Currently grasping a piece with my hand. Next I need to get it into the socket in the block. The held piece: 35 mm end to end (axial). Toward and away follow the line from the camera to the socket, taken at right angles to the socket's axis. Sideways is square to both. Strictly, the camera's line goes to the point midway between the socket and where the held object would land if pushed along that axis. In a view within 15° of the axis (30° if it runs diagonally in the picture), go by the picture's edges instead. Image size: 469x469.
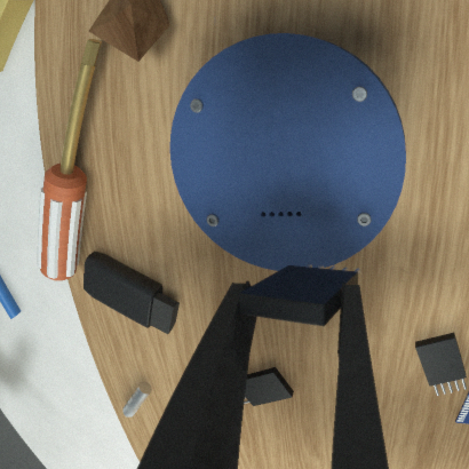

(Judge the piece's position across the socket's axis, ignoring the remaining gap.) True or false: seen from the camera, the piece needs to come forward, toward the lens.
False

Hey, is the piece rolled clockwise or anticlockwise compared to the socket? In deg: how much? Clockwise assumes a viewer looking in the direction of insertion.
2° clockwise

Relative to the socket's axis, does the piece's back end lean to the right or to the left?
Left

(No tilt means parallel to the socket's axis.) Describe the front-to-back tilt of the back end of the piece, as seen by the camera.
Leaning toward the camera

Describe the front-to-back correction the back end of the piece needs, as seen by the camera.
Leaning away from the camera

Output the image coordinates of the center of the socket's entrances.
(280, 214)

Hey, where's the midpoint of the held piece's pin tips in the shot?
(333, 268)

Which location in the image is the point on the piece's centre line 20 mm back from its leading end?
(307, 288)

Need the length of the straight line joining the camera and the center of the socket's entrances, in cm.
15.7 cm

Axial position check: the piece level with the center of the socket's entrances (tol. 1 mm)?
No

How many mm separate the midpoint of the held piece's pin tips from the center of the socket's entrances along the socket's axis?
41.3 mm

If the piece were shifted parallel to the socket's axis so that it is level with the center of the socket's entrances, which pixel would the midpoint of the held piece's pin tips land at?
(350, 214)

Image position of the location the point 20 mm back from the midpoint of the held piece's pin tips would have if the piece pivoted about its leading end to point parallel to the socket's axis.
(321, 309)
